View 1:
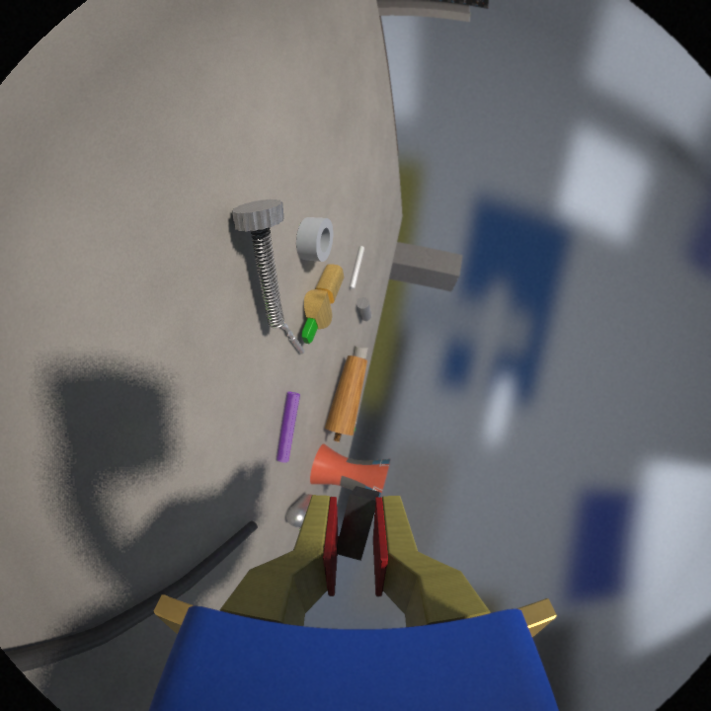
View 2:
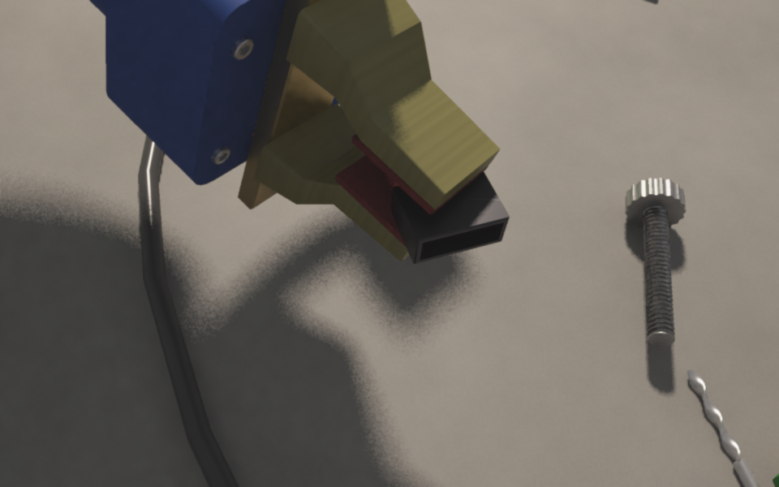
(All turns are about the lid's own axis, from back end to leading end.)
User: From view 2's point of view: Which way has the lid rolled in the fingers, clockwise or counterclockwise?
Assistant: counterclockwise
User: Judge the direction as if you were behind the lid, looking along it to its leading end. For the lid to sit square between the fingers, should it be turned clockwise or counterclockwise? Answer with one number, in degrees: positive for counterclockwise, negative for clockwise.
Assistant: 13
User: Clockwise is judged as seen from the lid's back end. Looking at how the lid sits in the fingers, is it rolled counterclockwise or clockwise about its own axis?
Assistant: clockwise
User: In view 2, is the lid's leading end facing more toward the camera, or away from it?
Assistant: toward
